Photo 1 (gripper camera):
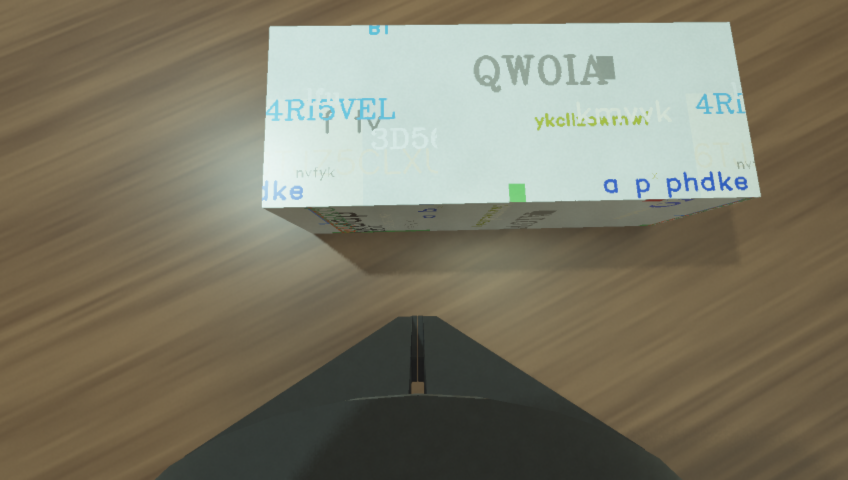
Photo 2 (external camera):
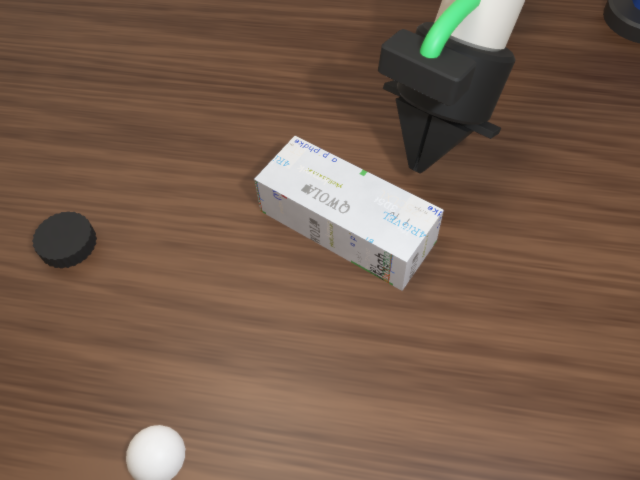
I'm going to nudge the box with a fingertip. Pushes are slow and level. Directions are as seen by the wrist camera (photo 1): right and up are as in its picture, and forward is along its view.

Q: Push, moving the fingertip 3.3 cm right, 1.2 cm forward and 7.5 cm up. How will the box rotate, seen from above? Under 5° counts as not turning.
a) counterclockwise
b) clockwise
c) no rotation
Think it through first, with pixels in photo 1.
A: The push goes from [417, 325] to [510, 110].
In photo 1, it goes mostly up.
The center of mass is at [492, 142]. Projected to the push's height, it's at [496, 133].
The push's line passes through the center of mass.
Pushing up, through the center of mass, slides it with almost no turn.
Answer: c

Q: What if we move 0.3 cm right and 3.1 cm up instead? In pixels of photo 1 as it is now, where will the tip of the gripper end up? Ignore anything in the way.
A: [426, 230]

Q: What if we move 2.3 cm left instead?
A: [347, 325]
